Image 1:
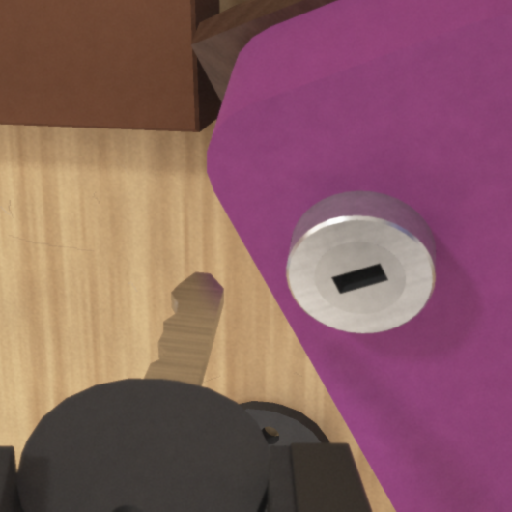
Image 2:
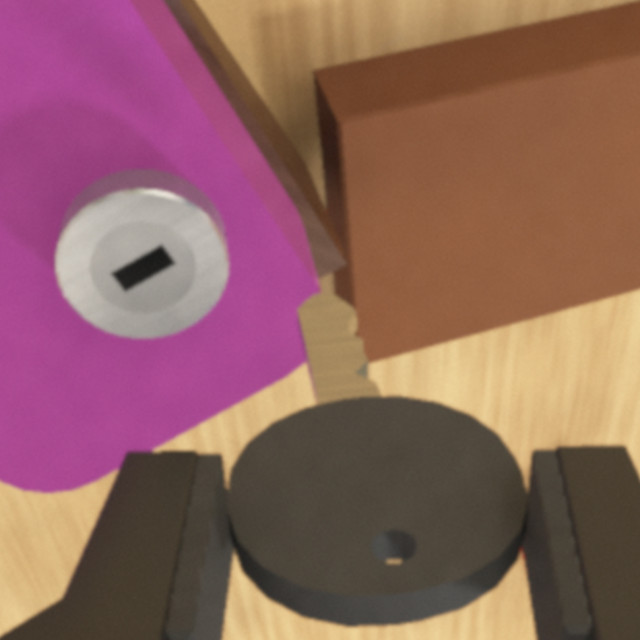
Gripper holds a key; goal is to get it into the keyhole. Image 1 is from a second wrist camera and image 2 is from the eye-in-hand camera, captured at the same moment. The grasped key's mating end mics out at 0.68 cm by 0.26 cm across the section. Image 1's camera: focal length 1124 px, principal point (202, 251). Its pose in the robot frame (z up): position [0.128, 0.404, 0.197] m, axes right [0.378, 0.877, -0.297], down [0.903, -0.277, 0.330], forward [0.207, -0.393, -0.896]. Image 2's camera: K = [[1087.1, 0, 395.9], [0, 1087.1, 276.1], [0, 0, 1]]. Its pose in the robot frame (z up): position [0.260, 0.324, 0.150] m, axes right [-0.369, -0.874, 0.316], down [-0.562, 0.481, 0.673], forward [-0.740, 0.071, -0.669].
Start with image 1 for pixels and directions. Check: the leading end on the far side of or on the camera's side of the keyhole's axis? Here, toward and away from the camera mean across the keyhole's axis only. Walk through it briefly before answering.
Image 1: leading end at (202, 280), keyhole at (359, 278)
Image 2: leading end at (322, 302), keyhole at (143, 268)
Let g be the gap along the axis, d the offset away from image 1's camera, and s the offset to the right in image 1
s ≈ -21.3 mm
In image 1 it looks 2.3 mm out along the axis: 0.61 g + 0.79 d + 0.09 s = 2.3
In image 2 it looks 3.6 mm out along the axis: 0.46 g - 0.89 d + 0.03 s = 3.6
Solving: g = 7.8 mm, d = -0.7 mm
Answer: Camera's side

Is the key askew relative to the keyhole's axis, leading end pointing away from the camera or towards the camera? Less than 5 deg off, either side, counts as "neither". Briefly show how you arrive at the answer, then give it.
If it were straight, the key would be seen about 39° from end-on
It's seen about 38° from end-on
Its back end leans 39 - 38 = 1° towards the camera, so its leading end points away from the camera
Answer: neither

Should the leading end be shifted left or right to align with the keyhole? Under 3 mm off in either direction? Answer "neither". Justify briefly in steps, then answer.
Leading end at (202, 280), keyhole at (359, 278)
Gap along the axis ≈ 7.6 mm
Pushed straight in, it lands at (211, 247)
Its miss has a component of 151.0 px left
Scale that way ≈ 7.09 px/mm
Offset = 151.0 / 7.09 = 21.3 mm
Answer: Right

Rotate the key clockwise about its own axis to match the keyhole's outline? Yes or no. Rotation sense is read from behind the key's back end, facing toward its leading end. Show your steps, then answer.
Across its leading end, its midline runs from (195, 279) to (210, 280)
Matched to the keyhole, that would run from (196, 282) to (209, 278)
So it's rolled about 27° clockwise
Answer: No

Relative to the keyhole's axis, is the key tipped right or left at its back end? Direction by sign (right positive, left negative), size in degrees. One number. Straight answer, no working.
-1
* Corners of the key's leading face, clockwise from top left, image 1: (195, 271), (210, 273), (210, 288), (195, 286)
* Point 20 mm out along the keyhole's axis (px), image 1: (350, 374)
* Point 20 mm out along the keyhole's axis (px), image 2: (141, 354)
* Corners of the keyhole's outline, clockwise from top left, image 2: (110, 273), (162, 243), (176, 263), (125, 292)
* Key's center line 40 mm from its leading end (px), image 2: (384, 526)
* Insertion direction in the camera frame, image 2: [-0.19, -0.47, 0.86]
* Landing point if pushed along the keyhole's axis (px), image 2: (314, 273)

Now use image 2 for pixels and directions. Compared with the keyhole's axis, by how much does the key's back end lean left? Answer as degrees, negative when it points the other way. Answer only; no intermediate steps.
-1

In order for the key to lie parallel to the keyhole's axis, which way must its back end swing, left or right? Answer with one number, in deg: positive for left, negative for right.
1
